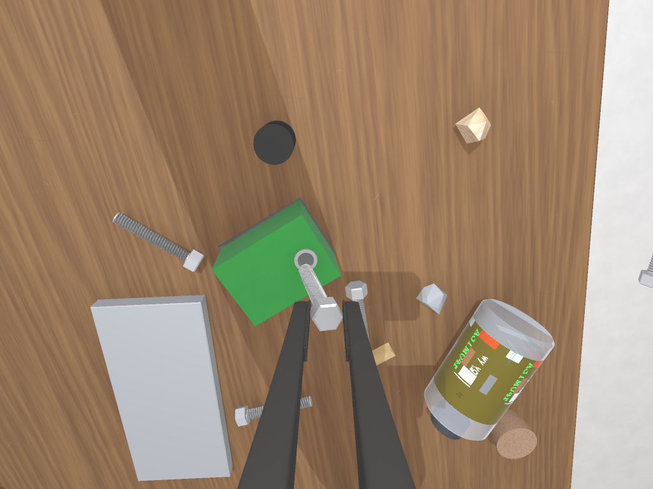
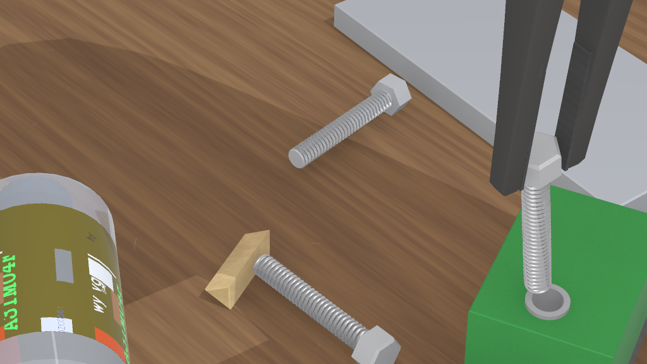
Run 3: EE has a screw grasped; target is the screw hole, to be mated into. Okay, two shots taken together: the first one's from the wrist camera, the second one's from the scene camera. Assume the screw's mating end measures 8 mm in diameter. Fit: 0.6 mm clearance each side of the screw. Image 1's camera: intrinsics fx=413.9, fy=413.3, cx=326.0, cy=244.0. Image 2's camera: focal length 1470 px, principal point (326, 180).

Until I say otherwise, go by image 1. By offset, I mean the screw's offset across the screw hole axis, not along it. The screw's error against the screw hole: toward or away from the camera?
Away
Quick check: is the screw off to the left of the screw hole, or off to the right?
It's off to the left.
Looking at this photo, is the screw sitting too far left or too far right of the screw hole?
It's sitting too far left.
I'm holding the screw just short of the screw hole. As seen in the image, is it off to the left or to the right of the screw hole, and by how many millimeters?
To the left, 0.8 mm
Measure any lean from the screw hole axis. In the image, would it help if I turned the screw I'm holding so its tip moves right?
Yes
